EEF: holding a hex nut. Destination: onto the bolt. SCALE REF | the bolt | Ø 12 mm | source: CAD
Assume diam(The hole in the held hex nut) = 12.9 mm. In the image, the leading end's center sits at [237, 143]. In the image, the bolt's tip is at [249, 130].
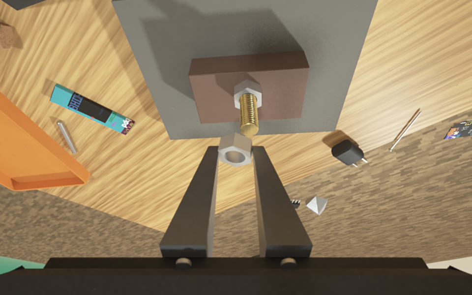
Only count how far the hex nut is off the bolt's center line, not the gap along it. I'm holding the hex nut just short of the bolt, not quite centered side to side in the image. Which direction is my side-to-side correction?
Rightward.
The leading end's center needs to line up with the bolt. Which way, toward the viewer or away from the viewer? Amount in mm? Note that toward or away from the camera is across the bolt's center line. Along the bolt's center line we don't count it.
toward, 3 mm
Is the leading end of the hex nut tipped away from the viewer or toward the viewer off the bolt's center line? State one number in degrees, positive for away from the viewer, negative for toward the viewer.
-3
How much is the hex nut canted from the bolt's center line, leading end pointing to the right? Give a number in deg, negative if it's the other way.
8
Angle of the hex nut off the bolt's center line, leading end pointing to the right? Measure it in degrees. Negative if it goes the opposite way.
8
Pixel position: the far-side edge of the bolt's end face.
[249, 136]
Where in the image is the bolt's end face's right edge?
[258, 129]
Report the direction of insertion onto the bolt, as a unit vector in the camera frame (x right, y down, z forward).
[0.00, -0.77, 0.64]
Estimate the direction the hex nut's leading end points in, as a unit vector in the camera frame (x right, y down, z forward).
[0.14, -0.79, 0.59]
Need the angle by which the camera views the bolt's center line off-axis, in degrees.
46°
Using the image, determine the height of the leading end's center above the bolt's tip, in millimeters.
8 mm
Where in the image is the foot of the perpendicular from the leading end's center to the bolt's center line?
[249, 140]
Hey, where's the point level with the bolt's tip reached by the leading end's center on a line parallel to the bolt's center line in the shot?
[237, 134]
